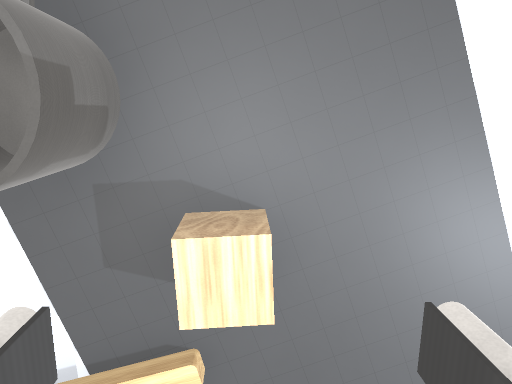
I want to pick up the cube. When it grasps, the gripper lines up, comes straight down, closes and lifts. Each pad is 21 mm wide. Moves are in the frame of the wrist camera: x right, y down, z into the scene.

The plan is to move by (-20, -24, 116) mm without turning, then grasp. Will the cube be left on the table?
No.

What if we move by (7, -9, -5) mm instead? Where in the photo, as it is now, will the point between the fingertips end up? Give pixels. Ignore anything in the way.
(266, 312)

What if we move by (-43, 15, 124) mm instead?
(176, 282)

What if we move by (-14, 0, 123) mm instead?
(225, 258)

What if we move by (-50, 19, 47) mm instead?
(117, 339)
